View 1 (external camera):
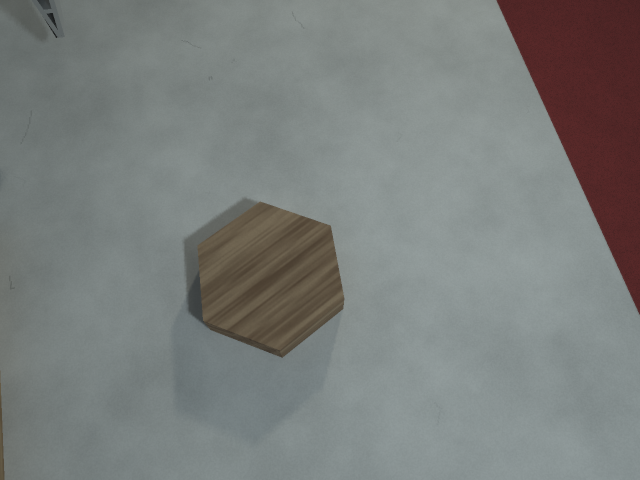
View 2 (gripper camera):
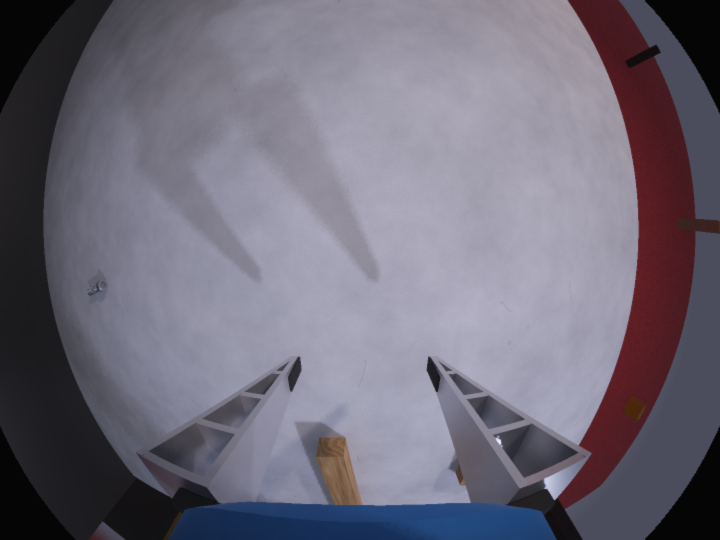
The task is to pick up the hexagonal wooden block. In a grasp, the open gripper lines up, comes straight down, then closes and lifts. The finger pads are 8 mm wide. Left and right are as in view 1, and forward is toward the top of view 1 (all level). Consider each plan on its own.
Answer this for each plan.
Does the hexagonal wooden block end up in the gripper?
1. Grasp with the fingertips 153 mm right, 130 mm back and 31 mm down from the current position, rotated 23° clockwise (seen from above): No
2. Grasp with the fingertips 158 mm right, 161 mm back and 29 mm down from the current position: No
